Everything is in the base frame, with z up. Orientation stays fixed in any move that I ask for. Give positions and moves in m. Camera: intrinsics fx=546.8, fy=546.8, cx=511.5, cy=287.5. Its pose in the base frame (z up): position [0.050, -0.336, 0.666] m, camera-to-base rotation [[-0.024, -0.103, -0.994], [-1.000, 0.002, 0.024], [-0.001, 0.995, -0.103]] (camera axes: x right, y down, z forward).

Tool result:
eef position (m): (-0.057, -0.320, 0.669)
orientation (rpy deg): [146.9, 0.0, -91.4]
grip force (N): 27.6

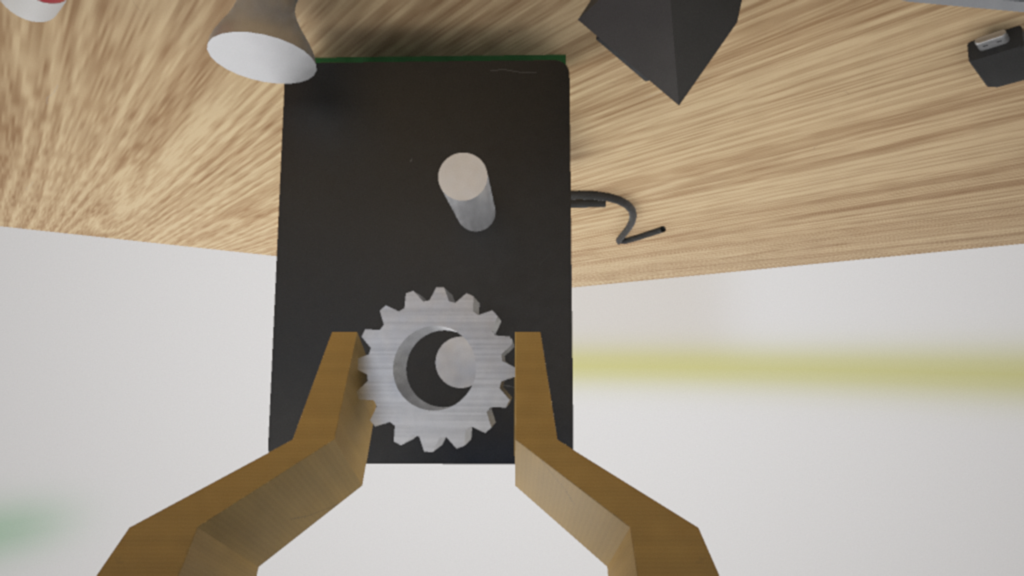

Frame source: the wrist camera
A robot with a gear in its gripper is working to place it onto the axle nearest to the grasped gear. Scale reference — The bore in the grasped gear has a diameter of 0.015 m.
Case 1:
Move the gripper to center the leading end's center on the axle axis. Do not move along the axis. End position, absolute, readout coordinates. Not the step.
(-0.057, -0.320, 0.669)
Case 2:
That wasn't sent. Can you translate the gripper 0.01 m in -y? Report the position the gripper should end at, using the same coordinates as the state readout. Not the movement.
(-0.057, -0.330, 0.669)
